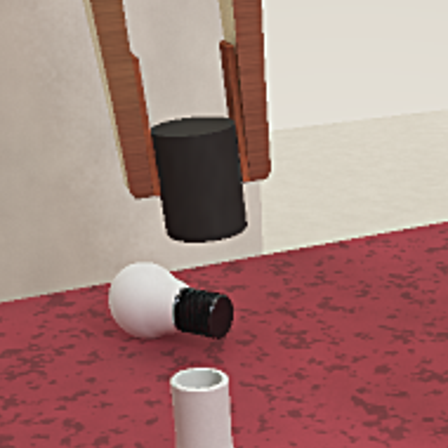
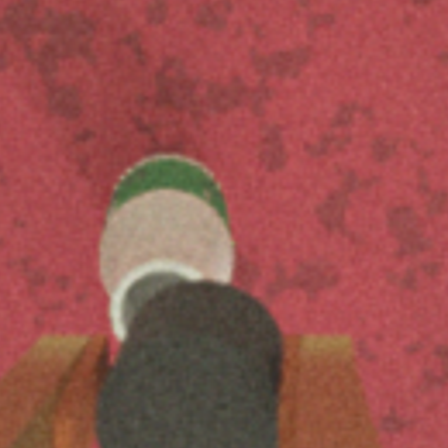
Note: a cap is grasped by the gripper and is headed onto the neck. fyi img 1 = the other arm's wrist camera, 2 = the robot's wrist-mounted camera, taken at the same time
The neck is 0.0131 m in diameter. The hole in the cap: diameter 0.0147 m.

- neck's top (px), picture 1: (199, 378)
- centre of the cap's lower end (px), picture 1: (207, 230)
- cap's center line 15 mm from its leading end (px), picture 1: (196, 155)
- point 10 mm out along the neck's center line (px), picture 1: (196, 336)
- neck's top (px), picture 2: (163, 311)
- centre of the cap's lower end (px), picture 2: (204, 358)
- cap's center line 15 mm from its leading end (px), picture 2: (193, 405)
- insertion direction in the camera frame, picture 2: [-0.08, -0.26, 0.96]
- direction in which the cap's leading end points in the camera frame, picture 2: [0.00, -0.25, 0.97]
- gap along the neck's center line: 31.3 mm
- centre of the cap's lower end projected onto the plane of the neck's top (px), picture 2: (201, 282)
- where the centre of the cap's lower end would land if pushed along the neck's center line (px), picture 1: (216, 370)
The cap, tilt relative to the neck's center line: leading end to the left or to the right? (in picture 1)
right
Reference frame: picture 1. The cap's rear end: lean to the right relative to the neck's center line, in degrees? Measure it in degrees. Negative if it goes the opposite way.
-5
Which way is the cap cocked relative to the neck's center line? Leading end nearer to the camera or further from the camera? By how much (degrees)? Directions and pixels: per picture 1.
0°
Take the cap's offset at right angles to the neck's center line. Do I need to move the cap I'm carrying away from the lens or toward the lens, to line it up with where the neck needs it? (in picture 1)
I need to move it toward the lens.
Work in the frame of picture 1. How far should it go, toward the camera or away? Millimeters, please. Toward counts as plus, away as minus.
+4.5 mm
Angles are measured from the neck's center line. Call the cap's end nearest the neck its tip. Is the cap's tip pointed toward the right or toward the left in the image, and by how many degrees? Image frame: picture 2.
Toward the right, 5°
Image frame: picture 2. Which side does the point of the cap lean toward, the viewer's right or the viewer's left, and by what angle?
The viewer's right, 5°
